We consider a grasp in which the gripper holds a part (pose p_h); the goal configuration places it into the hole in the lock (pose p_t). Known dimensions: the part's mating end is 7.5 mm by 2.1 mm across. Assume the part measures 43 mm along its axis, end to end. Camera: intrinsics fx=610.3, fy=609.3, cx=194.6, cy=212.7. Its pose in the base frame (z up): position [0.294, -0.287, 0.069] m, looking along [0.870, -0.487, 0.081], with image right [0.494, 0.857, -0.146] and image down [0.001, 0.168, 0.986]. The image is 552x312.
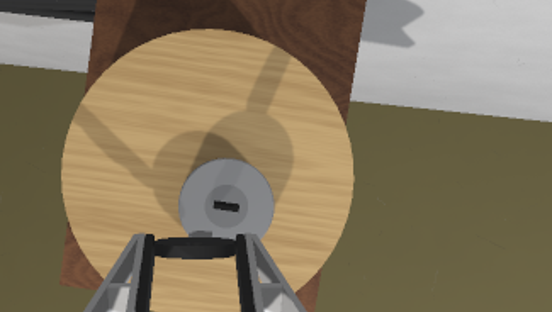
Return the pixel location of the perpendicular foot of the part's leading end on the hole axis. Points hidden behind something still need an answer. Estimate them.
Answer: [227, 207]

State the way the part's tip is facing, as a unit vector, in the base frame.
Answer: [0.89, -0.45, 0.01]

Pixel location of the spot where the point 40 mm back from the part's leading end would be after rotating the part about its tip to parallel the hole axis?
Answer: [203, 254]

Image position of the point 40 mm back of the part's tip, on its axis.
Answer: [193, 250]

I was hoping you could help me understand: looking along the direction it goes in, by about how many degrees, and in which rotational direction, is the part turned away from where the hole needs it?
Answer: 8° counterclockwise

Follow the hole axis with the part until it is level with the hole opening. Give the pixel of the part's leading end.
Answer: [200, 232]

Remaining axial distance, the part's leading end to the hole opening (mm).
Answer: Unclear when looking along the axis: probably 0 to 11 mm. A look from the side would settle it.

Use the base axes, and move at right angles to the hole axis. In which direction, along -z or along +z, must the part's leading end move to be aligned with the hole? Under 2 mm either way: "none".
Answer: -z

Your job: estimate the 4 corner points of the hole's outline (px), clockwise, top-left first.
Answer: [214, 200], [239, 204], [238, 212], [213, 208]

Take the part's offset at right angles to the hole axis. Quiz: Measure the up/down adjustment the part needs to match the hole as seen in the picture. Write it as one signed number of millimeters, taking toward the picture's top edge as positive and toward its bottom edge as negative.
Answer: +8.1 mm

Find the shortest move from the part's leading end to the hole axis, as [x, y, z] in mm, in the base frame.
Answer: [3.5, 5.9, -9.2]

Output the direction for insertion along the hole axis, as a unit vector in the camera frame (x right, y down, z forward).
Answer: [-0.01, -0.08, 1.00]

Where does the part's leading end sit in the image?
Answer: [200, 234]

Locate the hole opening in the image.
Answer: [226, 206]

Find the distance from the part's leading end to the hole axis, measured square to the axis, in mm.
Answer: 11.5 mm
